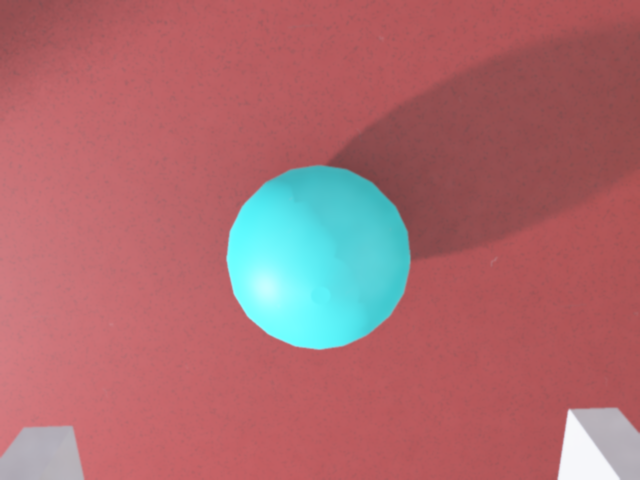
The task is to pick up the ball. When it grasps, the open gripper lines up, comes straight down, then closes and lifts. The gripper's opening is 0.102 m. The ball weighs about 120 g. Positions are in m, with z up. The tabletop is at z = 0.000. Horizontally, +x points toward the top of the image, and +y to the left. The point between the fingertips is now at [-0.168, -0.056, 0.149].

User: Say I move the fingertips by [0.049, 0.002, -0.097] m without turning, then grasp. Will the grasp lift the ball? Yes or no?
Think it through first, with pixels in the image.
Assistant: Open fingertips: [167, 155] and [457, 146]
Their height above the table: 0.052 m
Way in: clear.
Between the pads: nothing. They close 0.002 m to the side of it.
Answer: No
